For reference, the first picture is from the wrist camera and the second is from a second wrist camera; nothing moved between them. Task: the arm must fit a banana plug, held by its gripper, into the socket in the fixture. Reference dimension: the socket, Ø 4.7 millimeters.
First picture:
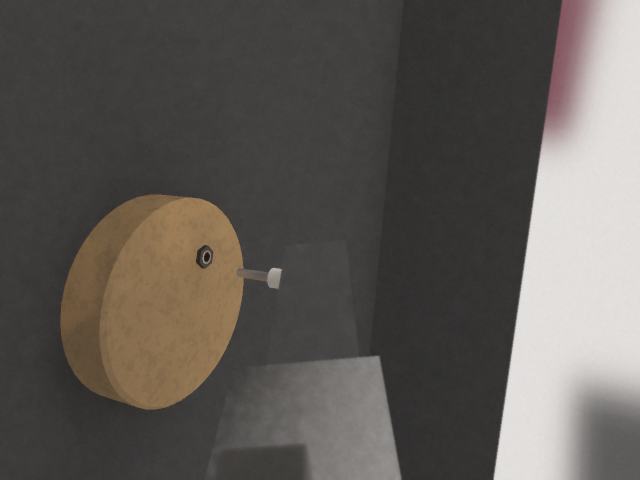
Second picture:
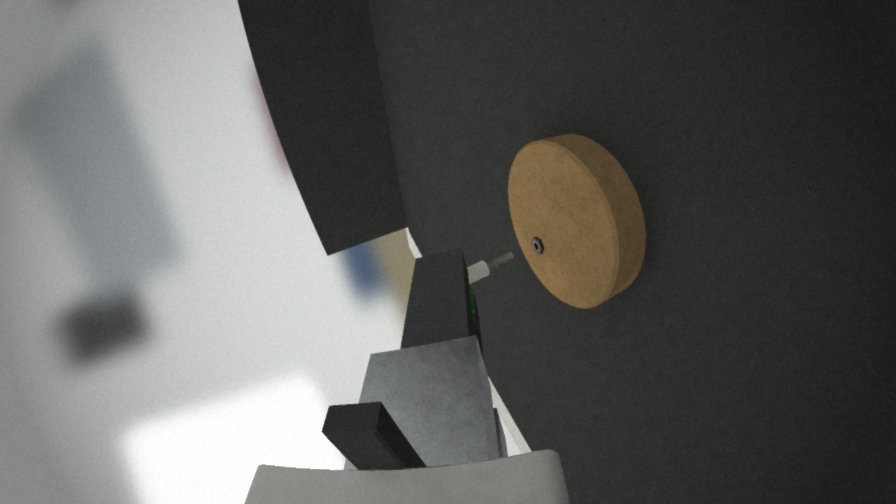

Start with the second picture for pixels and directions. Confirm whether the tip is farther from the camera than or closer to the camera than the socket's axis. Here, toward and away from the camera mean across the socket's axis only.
closer

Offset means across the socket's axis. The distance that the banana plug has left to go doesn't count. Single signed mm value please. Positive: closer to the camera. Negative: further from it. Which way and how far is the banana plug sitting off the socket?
5

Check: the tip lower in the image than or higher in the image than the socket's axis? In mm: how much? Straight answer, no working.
1 mm higher

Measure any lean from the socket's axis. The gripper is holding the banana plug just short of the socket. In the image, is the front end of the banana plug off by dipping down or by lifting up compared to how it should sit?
up

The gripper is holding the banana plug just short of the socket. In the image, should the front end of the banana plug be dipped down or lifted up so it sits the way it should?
down
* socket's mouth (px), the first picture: [206, 257]
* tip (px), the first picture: [238, 272]
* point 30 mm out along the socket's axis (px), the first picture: [263, 265]
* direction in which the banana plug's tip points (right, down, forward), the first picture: [-0.91, -0.10, 0.41]
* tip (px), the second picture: [512, 254]
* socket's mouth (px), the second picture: [536, 246]
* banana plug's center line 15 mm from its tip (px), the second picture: [489, 265]
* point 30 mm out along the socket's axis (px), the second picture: [492, 263]
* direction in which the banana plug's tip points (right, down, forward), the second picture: [0.88, -0.39, 0.26]
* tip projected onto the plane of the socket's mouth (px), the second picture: [539, 243]
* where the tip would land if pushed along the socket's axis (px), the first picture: [203, 266]

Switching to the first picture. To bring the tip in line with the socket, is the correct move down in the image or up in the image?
up

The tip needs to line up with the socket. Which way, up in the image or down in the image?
up
